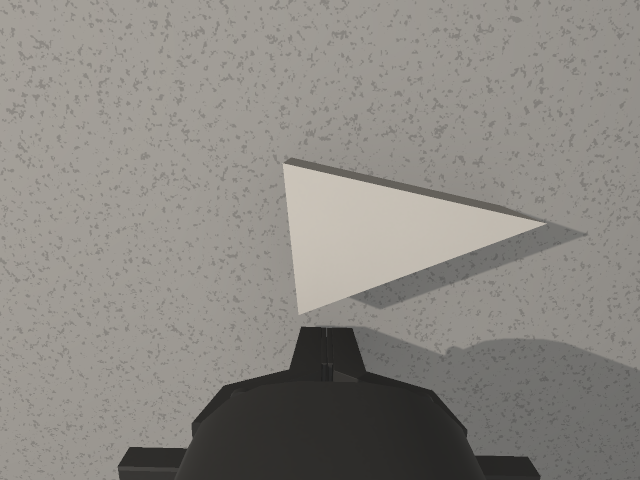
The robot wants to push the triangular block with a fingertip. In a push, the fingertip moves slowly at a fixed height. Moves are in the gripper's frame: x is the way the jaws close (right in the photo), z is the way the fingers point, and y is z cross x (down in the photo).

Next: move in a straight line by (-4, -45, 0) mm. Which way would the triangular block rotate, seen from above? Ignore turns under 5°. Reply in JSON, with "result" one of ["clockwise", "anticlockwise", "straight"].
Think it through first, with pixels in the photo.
The push goes from (325, 352) to (318, 224).
In the photo, it goes mostly up.
The center of mass is at (369, 225). Projected to the push's height, it's at (366, 219).
The push's line passes left of the center of mass.
Pushing up, left of the center of mass, turns it clockwise.
Answer: {"result": "clockwise"}

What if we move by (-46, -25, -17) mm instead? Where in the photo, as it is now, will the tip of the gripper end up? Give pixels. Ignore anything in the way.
(165, 304)
